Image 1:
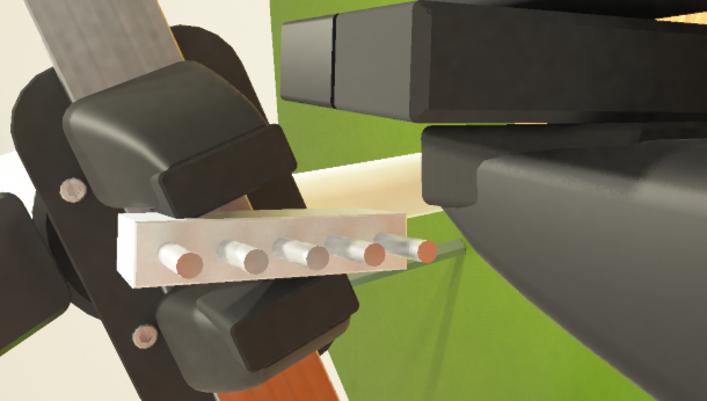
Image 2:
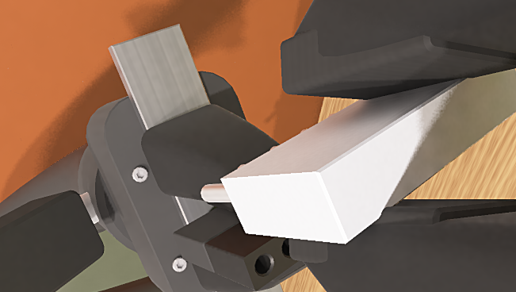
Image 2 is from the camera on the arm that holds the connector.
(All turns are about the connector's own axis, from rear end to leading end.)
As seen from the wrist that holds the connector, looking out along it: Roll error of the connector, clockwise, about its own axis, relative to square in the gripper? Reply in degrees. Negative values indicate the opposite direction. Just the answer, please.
-25

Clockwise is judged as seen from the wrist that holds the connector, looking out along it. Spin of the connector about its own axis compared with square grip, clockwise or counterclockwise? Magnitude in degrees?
Counterclockwise, 25 degrees

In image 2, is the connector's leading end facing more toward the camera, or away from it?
Away
